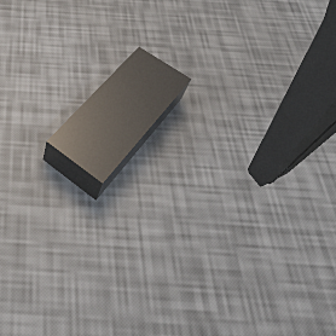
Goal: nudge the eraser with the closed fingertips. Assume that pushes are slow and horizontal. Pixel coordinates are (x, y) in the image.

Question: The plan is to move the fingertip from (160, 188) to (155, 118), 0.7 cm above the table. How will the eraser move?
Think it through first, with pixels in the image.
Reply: In the image, it goes mostly up.
The center of mass is at (118, 118).
The push's line passes right of the center of mass.
Pushing up, right of the center of mass, turns it counterclockwise.
Answer: It slides, and turns counterclockwise by about 10° (seen from above).
